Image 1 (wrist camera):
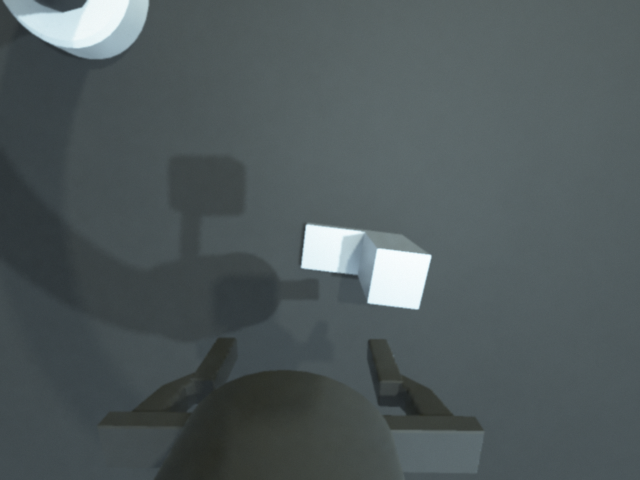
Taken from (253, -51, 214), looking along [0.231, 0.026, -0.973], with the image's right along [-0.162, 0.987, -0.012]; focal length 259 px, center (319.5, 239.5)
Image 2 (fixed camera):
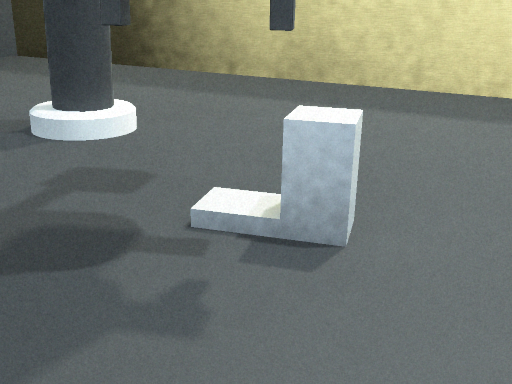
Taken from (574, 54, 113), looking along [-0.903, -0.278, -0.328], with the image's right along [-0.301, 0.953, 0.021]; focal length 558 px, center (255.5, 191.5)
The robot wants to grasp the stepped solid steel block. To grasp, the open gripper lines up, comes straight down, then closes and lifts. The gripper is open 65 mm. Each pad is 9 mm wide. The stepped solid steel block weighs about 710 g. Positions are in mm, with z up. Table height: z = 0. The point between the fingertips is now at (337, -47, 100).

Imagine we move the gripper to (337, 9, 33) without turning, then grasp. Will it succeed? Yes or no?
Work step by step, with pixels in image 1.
Open fingertips: (339, 303) and (425, 304)
Their height above the table: 33 mm
Way in: clear.
Between the pads: nothing. They close 5 mm to the side of it.
Answer: No
